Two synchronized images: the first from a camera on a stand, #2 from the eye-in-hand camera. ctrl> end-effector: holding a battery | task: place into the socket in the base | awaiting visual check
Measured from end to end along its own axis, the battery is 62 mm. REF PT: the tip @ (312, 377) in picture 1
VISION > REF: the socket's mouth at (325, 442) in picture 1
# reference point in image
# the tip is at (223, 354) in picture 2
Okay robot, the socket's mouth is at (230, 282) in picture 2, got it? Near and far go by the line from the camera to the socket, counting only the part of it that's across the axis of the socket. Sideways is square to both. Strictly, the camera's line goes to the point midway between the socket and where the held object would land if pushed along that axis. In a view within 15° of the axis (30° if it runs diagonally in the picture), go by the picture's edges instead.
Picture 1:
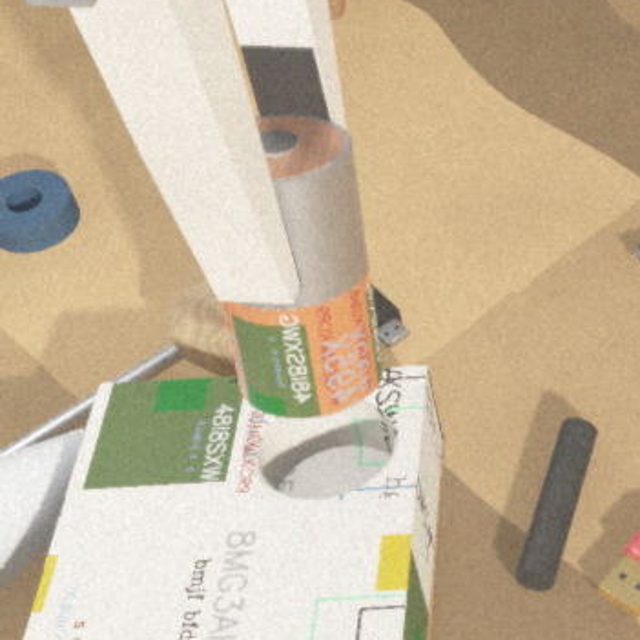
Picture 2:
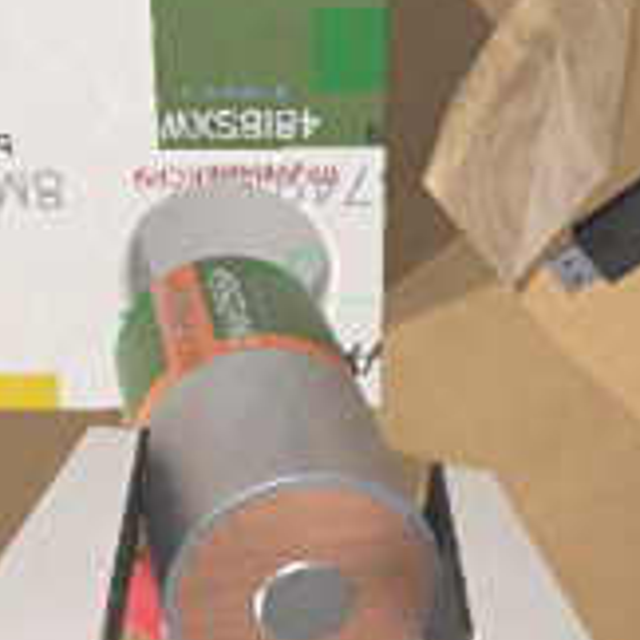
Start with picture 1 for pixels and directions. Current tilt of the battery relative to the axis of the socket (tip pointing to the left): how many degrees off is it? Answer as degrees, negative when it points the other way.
+6
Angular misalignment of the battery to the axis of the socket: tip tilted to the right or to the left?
Left
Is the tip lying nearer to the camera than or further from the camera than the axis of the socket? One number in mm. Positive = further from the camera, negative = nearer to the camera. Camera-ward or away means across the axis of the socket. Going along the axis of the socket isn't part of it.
-1
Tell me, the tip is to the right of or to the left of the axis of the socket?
Right
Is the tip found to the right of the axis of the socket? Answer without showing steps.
Yes
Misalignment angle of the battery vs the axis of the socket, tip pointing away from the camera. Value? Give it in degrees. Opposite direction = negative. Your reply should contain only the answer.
-10
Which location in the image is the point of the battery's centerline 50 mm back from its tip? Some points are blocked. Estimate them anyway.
(280, 192)
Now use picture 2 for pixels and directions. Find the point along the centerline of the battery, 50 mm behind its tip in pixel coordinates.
(285, 543)
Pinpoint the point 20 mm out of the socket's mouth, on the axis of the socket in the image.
(225, 333)
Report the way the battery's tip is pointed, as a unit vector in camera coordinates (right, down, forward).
[-0.16, -0.46, 0.87]
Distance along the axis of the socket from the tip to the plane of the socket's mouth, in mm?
24 mm
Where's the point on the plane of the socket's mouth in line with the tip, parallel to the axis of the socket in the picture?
(229, 291)
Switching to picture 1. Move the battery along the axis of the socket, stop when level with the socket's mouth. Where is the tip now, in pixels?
(332, 442)
